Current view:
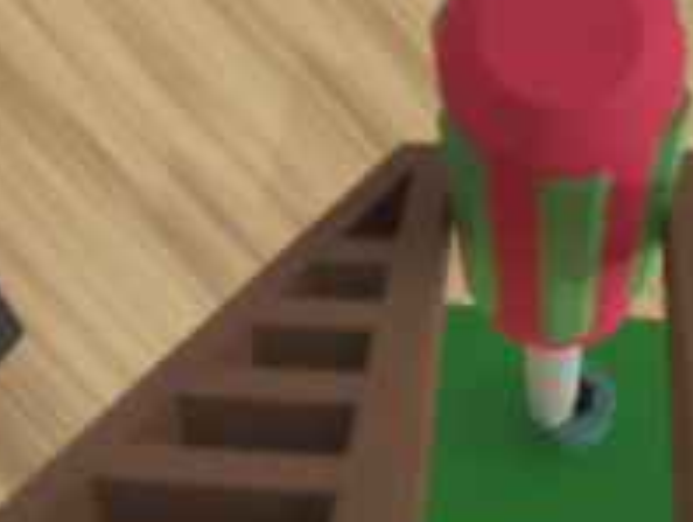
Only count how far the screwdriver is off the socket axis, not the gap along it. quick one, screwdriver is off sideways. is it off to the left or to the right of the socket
to the left
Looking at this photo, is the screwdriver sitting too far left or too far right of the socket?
It's sitting too far left.
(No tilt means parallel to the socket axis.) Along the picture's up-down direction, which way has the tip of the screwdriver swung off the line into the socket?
Upward
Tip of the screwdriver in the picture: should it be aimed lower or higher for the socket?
lower
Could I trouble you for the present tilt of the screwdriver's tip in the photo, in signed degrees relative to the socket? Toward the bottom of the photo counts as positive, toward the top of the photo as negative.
-3°
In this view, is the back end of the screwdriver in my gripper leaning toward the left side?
Yes
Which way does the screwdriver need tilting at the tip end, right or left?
Left
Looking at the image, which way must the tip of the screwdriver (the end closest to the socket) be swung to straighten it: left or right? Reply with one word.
left
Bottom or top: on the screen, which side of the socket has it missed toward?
bottom
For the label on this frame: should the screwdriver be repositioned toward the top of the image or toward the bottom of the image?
Top
